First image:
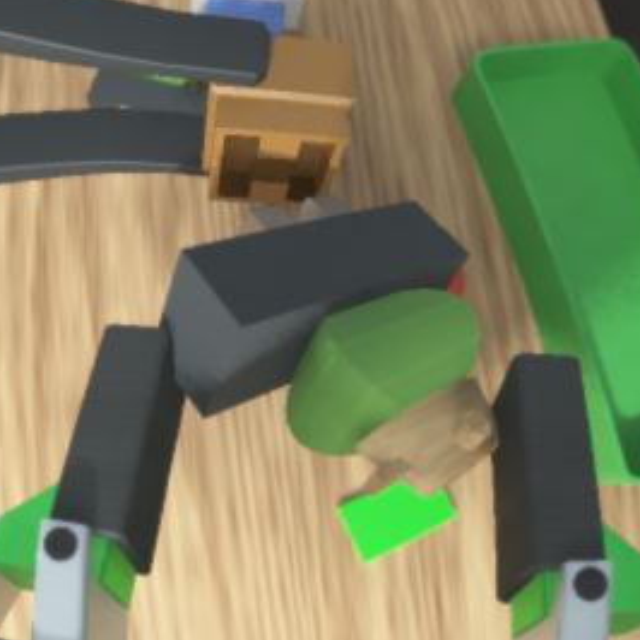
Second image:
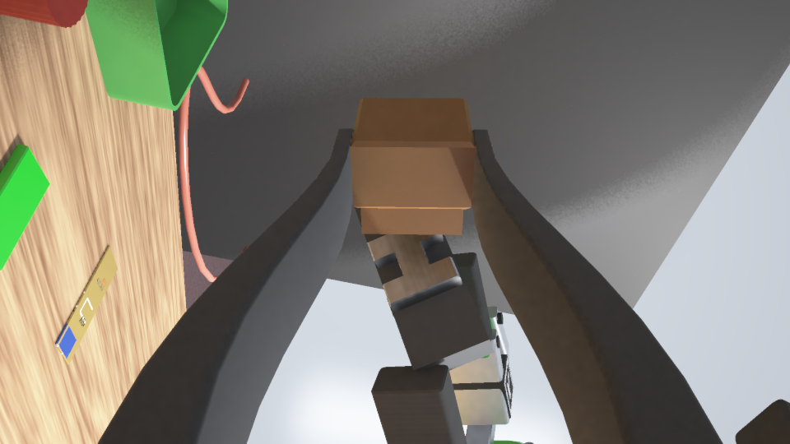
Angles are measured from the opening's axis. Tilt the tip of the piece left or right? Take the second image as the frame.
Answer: Right

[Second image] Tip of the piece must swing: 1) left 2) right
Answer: 2

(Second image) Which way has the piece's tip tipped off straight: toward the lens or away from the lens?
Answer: Toward the lens, by 33°.
